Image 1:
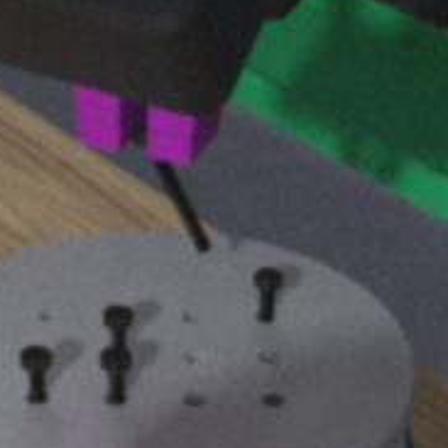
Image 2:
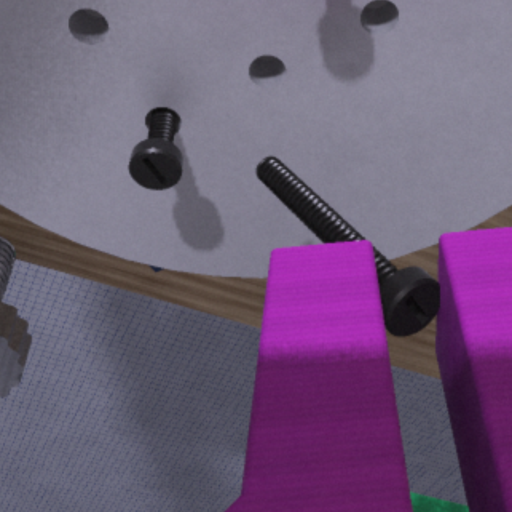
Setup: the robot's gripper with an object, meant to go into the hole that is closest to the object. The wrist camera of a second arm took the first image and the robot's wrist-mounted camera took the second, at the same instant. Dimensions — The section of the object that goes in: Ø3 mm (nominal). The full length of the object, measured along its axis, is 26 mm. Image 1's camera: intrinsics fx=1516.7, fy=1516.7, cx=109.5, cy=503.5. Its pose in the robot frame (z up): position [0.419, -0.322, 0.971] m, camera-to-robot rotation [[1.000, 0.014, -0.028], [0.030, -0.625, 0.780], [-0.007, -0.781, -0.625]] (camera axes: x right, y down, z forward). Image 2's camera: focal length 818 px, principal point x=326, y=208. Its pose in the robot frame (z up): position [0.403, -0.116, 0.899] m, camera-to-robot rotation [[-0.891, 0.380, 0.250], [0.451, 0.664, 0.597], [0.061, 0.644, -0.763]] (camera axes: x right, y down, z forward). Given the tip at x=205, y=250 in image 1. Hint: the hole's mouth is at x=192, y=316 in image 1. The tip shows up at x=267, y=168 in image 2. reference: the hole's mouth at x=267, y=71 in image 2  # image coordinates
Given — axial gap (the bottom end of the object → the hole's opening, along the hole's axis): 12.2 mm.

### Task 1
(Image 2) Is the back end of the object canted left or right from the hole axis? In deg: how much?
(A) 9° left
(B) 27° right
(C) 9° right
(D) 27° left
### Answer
B
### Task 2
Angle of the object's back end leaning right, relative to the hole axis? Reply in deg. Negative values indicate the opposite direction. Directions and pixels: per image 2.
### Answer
27
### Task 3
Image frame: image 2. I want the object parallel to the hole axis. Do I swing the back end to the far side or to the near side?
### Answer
Far side
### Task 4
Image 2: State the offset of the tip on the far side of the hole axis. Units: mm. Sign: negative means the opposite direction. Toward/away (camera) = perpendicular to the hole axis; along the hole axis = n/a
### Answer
4.2
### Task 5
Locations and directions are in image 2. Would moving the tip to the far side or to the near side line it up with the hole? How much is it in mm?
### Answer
4.2 mm to the near side
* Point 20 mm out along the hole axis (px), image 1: x=195, y=222
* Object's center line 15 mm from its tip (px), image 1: x=170, y=180
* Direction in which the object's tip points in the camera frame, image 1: [0.46, 0.77, 0.44]
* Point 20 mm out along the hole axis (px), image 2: x=268, y=182
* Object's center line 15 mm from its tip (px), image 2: x=344, y=241
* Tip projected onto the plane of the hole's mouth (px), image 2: x=267, y=103
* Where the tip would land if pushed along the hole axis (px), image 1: x=203, y=306
